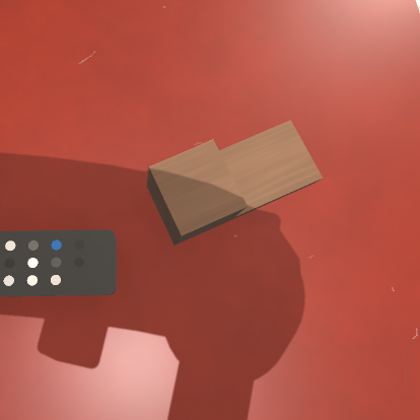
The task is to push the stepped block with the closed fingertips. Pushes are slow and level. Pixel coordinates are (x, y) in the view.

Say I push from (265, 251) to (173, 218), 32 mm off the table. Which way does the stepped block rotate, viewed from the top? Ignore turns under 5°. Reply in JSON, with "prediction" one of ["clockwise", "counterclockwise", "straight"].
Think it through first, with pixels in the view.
In the view, it goes mostly left.
The center of mass is at (214, 187). Projected to the push's height, it's at (218, 182).
The push's line passes below the center of mass.
Pushing left, below the center of mass, turns it clockwise.
Answer: {"prediction": "clockwise"}
